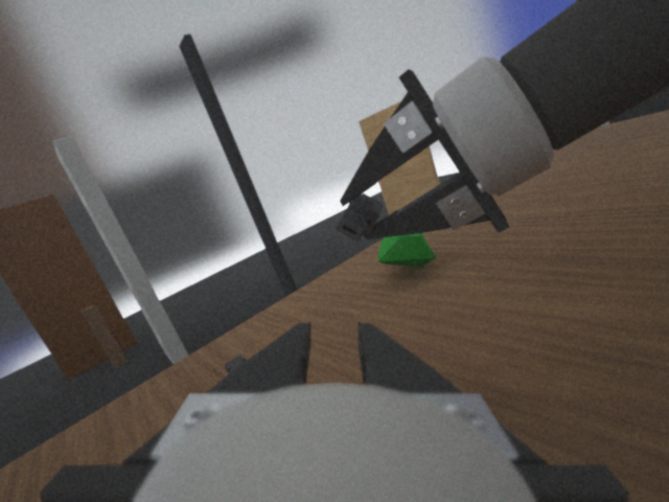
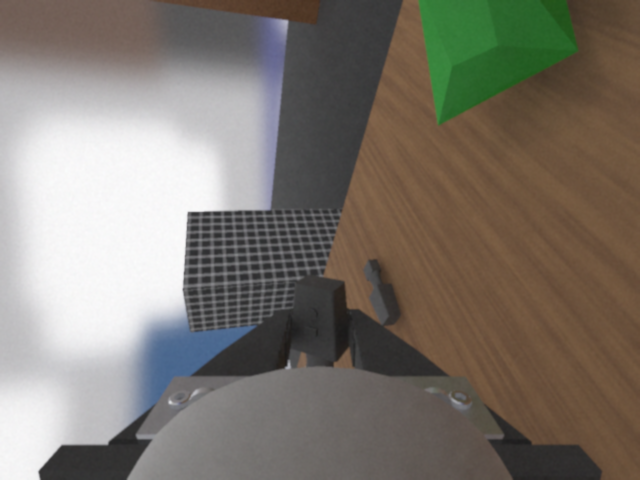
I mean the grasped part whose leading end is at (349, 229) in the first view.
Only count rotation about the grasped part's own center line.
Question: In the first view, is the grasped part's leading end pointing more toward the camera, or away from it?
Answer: toward

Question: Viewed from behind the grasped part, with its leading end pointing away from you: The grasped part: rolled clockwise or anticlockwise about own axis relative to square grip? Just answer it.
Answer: clockwise

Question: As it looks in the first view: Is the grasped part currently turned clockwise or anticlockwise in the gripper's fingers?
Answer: anticlockwise
